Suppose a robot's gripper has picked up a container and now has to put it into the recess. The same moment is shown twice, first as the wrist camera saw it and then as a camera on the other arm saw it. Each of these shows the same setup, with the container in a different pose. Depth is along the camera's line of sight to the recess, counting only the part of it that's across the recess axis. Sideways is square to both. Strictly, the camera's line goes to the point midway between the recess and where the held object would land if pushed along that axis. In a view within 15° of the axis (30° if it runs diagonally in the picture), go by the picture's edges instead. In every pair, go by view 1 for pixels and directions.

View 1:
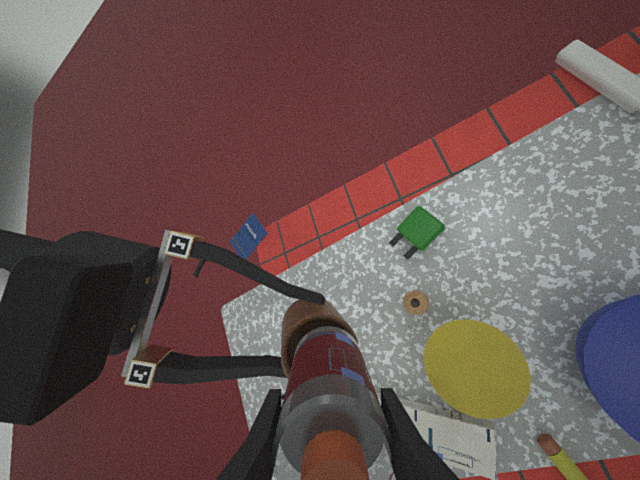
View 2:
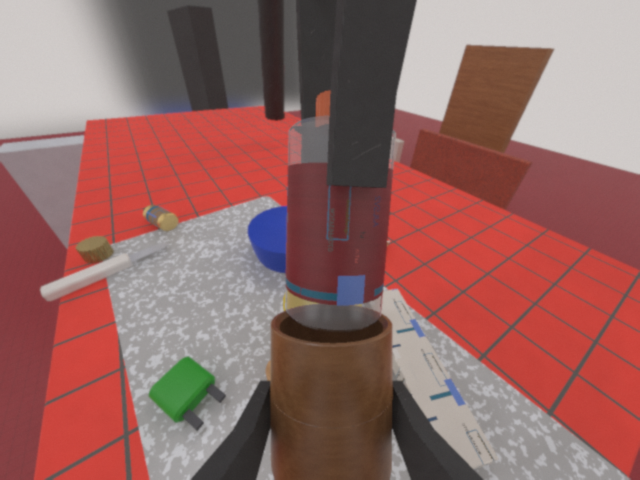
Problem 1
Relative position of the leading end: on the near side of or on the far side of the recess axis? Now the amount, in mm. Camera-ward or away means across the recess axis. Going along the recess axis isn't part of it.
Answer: 3.5 mm to the far side
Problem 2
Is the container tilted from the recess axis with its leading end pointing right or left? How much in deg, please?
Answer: 8° right
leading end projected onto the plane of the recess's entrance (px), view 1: (327, 356)

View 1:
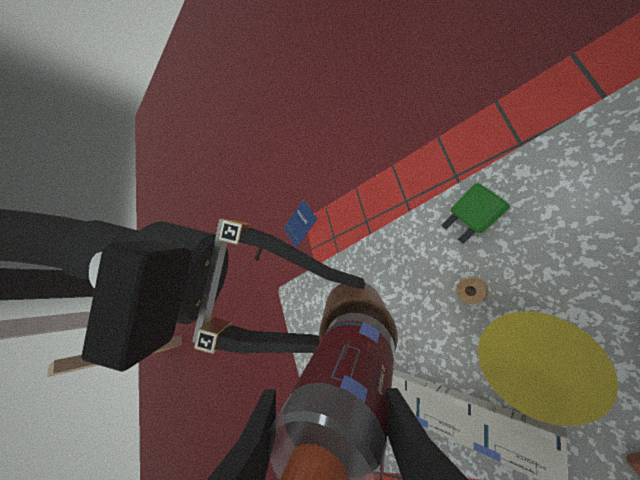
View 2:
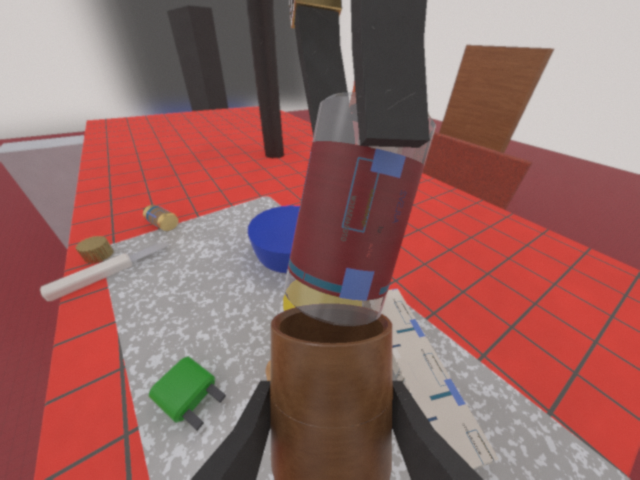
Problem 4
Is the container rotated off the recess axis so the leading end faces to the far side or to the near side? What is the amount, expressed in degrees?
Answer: 7° to the near side
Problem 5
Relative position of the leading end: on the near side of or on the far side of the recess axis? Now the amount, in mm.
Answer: 0.6 mm to the far side
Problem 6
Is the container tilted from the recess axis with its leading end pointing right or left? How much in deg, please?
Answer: 15° right
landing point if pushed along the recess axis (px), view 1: (358, 337)

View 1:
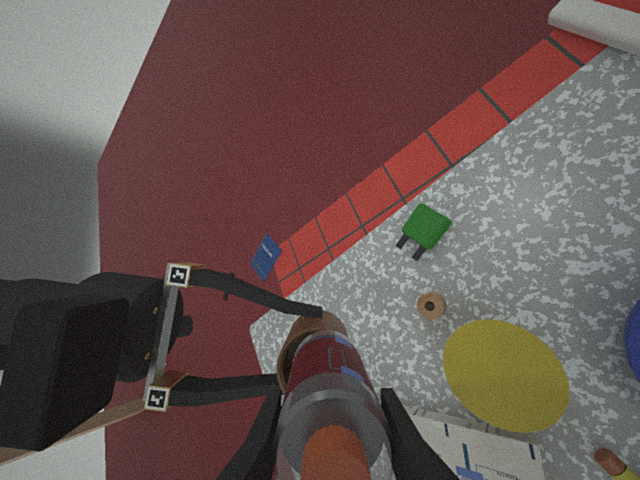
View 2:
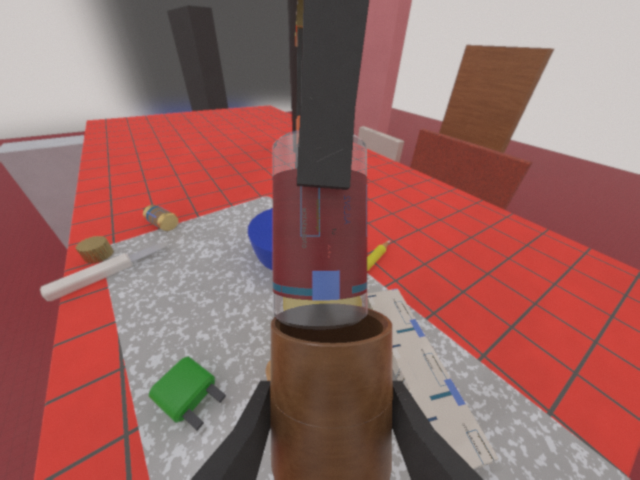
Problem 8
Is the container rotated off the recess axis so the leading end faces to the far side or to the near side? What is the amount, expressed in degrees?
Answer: 0°
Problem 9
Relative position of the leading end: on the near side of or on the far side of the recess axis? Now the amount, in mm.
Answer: 4.1 mm to the near side
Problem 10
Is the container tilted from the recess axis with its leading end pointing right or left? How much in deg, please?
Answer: 1° left
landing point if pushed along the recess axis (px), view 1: (327, 363)
